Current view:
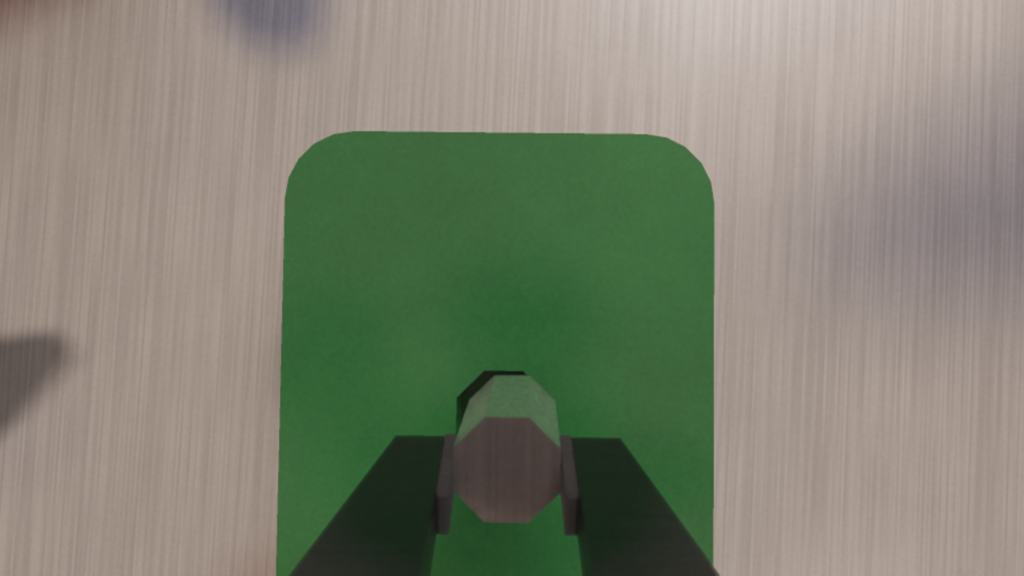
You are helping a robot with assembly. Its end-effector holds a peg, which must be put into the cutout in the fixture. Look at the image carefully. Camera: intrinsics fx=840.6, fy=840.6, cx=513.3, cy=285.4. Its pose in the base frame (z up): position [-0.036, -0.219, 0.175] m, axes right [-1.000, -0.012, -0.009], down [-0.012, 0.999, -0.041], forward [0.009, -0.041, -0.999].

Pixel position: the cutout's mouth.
(503, 417)
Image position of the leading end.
(512, 417)
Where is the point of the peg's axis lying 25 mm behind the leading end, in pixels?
(507, 462)
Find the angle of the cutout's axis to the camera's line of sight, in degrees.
7 degrees
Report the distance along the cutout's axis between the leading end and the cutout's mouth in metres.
Hard to tell when looking along the axis: about 0.000 to 0.006 m. A look from the side would help.
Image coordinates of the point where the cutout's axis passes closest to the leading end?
(502, 419)
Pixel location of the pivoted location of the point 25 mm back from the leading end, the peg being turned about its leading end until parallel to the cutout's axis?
(510, 438)
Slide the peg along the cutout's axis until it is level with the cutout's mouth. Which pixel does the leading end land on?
(512, 415)
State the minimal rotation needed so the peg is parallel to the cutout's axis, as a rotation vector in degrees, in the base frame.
[7, -1, 0]
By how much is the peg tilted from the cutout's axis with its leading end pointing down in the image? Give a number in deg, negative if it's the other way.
-7
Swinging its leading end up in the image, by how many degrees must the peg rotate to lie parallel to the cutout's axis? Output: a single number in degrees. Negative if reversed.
-7
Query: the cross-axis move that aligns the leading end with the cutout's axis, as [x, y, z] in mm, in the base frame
[1.5, 0.3, 0.0]
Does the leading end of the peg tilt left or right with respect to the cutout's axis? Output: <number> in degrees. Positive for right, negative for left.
1
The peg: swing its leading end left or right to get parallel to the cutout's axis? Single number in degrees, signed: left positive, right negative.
1
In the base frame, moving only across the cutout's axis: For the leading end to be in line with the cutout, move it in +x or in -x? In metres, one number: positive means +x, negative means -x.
0.002
